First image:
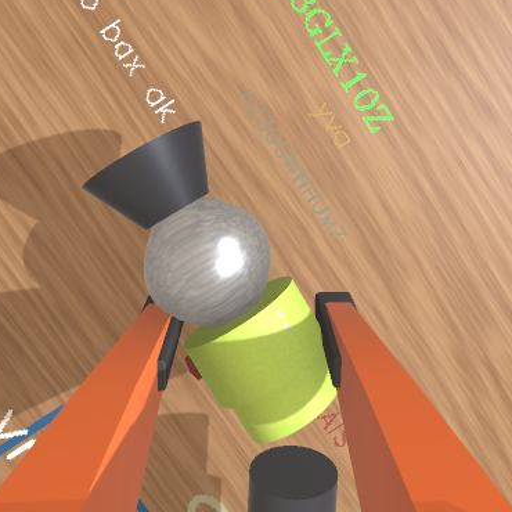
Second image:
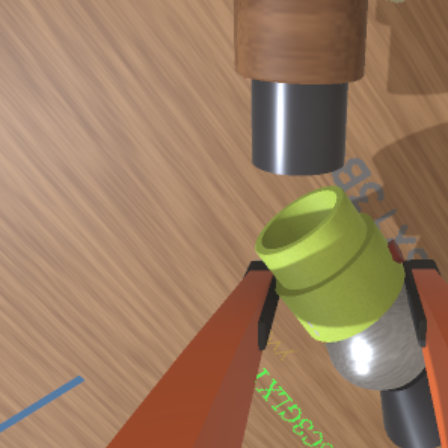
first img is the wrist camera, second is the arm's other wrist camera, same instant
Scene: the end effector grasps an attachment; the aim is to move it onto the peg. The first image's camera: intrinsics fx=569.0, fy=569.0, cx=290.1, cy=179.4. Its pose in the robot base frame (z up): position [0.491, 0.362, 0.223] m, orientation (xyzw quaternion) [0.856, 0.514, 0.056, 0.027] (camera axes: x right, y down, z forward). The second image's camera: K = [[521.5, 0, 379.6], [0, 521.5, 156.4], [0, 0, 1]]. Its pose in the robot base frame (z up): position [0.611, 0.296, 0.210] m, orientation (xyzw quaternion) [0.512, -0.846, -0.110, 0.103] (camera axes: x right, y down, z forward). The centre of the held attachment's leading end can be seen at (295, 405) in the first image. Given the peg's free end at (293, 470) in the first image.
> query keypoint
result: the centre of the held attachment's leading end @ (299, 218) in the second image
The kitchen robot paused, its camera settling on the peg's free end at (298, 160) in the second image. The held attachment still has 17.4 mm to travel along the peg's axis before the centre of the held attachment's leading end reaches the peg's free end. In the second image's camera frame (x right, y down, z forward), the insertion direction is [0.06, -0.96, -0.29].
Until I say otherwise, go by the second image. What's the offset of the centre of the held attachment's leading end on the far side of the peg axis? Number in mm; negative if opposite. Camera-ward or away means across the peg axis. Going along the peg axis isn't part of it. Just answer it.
2
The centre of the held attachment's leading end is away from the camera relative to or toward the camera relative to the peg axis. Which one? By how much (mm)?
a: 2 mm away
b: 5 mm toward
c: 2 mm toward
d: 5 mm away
a
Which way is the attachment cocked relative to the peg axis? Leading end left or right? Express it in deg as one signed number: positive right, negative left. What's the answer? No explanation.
-33.6
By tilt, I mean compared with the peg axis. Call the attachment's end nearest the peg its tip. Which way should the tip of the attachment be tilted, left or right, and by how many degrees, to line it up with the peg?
Right, 33.6 degrees
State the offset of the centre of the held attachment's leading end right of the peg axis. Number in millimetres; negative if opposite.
0
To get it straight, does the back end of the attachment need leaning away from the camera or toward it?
Toward the camera
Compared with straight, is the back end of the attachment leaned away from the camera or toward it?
Away from the camera
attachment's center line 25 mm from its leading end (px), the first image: (248, 328)
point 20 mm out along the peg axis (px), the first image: (297, 400)
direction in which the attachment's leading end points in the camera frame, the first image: [0.51, 0.86, 0.05]
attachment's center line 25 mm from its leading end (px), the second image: (345, 282)
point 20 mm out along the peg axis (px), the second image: (297, 230)
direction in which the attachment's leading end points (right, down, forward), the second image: [-0.49, -0.80, -0.36]
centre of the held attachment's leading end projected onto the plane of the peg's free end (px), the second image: (300, 158)
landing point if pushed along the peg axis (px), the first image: (292, 465)
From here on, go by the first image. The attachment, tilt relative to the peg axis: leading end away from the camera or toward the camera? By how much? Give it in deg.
1.3° toward
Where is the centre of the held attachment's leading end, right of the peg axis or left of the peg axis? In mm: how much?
0 mm
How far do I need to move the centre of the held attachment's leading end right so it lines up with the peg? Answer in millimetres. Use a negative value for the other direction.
0
